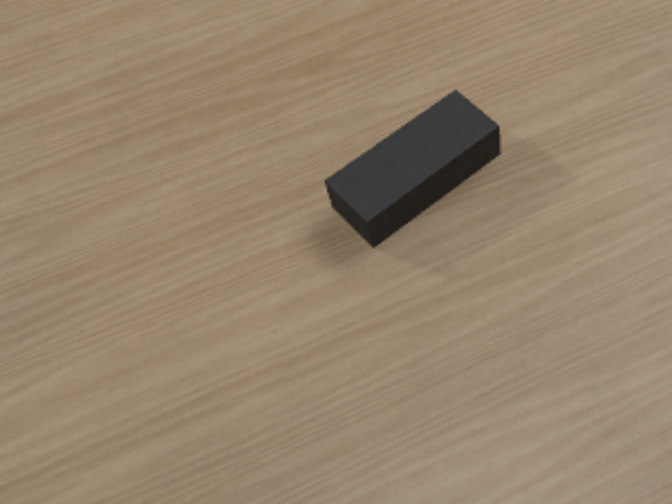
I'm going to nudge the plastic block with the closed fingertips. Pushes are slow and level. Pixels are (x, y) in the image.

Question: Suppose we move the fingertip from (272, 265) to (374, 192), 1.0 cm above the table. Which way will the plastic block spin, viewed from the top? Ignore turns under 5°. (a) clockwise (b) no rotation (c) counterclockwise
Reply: b
